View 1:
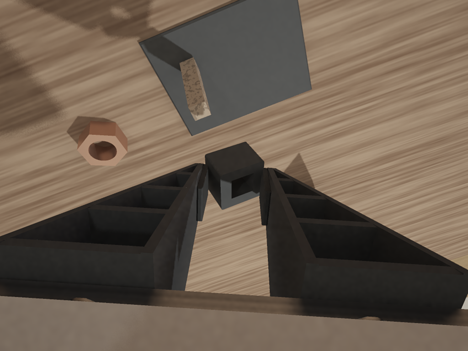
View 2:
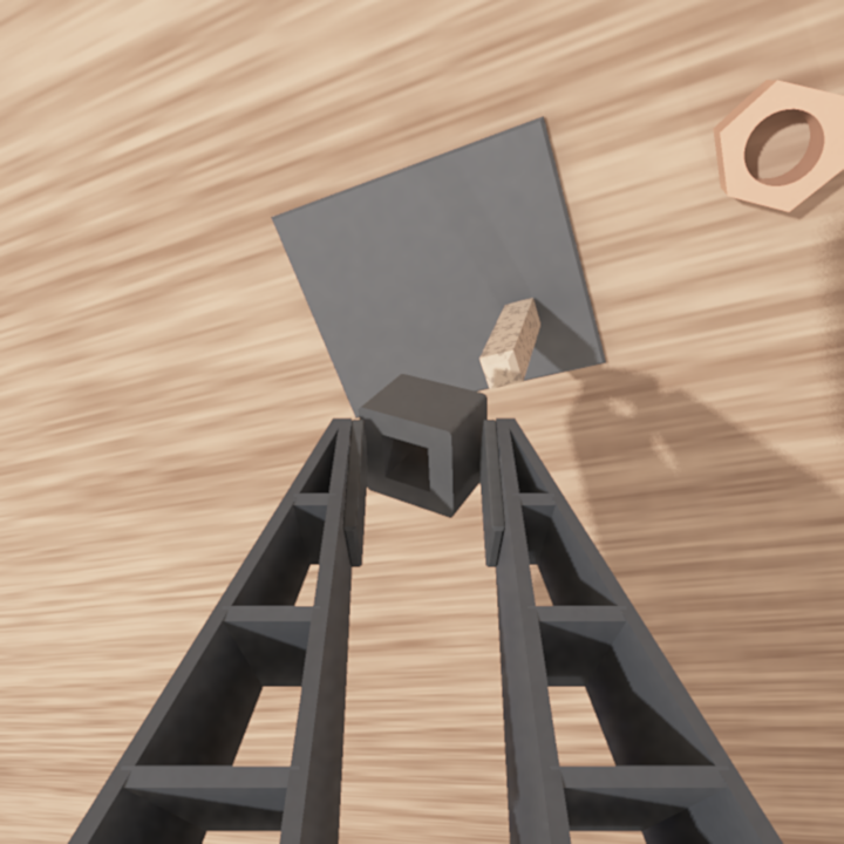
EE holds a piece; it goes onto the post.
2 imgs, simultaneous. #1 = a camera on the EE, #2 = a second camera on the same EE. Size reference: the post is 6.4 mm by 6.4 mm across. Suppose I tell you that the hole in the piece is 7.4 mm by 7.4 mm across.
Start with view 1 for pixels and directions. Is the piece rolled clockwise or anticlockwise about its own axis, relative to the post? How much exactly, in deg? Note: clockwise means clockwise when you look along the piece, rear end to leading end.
clockwise, 19 degrees

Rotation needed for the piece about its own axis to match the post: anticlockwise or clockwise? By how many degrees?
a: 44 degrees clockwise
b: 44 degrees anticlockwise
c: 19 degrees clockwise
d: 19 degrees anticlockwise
d

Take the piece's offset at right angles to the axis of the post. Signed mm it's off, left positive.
-4.2 mm

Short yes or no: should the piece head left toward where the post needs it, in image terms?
Yes

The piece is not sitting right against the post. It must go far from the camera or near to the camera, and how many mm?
Near to the camera, by 2.7 mm.

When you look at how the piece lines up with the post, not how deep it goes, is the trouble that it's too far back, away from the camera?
Yes

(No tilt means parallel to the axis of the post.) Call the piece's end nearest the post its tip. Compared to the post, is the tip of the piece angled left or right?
Left.

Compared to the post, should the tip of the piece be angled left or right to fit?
Right.

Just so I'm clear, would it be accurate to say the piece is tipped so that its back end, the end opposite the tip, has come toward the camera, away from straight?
Yes

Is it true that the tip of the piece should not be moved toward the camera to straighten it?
No
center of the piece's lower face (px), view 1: (226, 164)
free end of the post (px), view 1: (200, 113)
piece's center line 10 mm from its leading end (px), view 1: (241, 184)
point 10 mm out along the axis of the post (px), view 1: (204, 131)
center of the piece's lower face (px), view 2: (444, 424)
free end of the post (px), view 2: (500, 372)
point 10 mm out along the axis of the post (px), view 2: (491, 396)
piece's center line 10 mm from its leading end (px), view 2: (409, 459)
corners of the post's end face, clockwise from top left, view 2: (486, 365), (507, 360), (513, 380), (493, 384)
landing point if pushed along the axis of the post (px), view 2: (475, 360)
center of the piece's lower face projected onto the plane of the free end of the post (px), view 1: (213, 116)

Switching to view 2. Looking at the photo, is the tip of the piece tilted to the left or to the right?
To the right.

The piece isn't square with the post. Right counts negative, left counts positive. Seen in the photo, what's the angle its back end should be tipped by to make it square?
-13°
